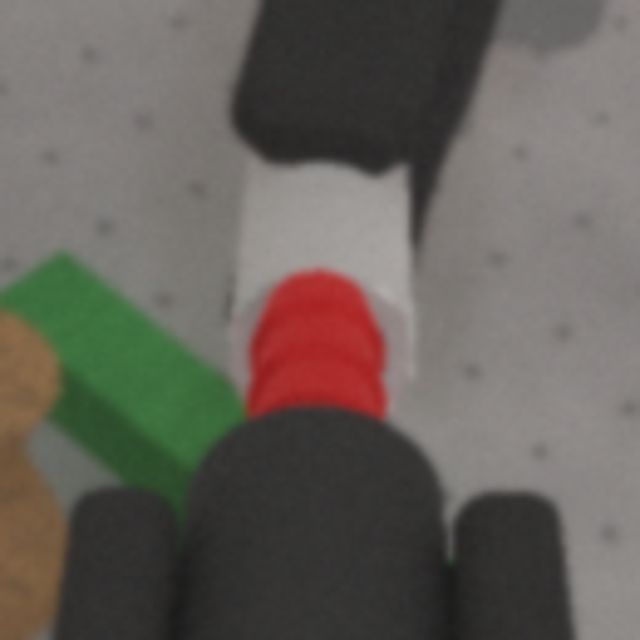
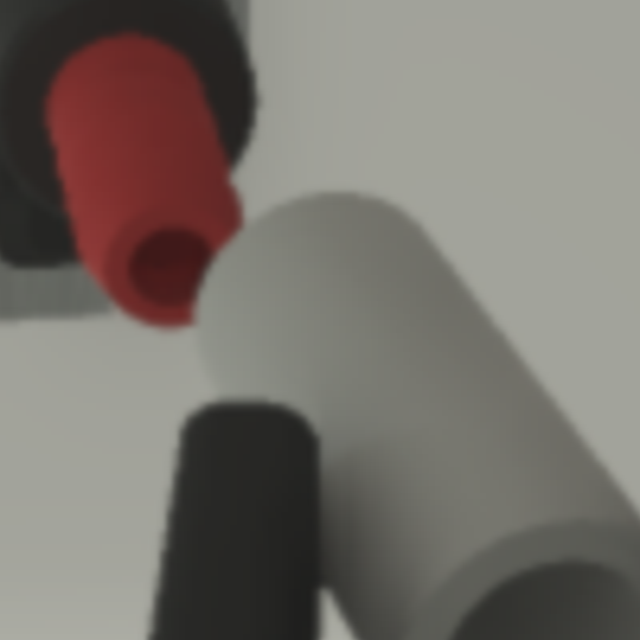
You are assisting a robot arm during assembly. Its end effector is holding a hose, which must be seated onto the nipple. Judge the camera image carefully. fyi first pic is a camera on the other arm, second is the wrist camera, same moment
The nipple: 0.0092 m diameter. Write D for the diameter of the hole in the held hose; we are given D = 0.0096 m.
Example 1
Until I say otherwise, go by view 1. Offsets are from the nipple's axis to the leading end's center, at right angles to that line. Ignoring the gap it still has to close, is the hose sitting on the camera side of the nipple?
No
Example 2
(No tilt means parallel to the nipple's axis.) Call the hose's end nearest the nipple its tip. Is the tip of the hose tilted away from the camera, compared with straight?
No
